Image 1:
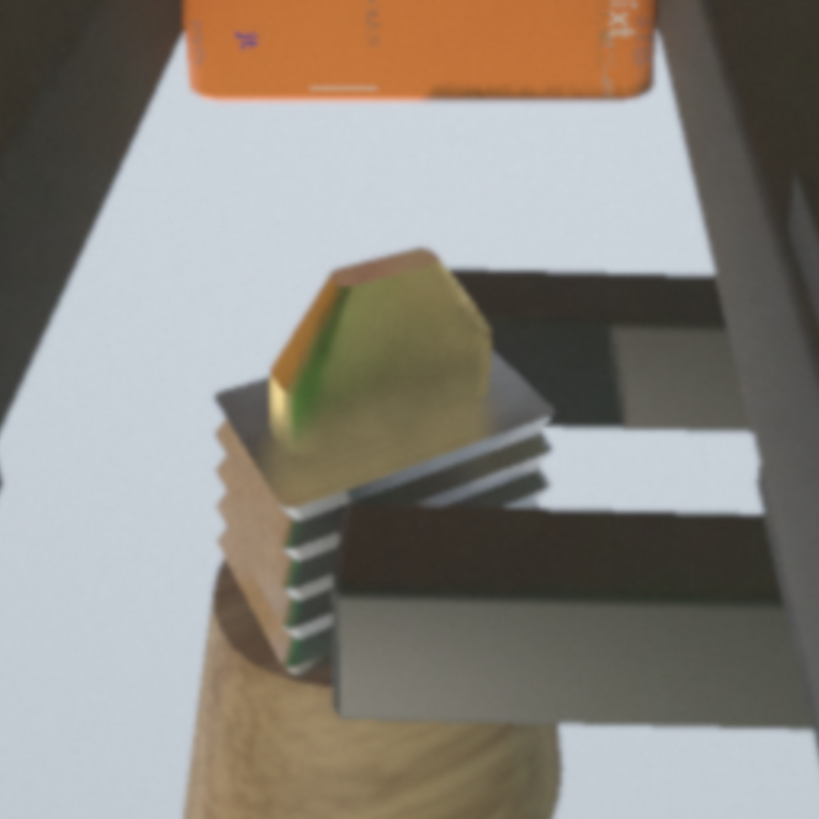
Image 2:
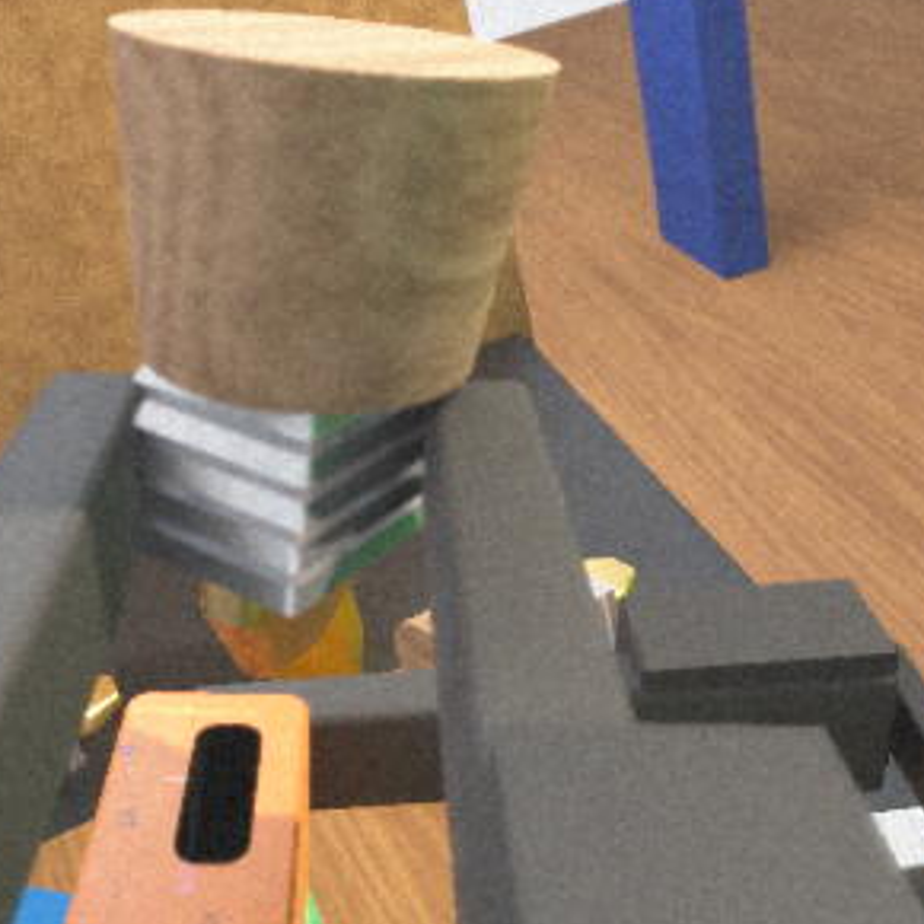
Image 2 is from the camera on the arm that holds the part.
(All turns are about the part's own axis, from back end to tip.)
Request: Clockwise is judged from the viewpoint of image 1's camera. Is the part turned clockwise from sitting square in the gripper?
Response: No
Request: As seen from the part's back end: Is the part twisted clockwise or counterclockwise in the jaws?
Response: Clockwise
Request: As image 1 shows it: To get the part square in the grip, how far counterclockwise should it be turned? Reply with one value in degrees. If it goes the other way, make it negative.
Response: -31
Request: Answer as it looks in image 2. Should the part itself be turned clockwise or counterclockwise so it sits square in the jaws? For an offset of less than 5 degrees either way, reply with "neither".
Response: Counterclockwise
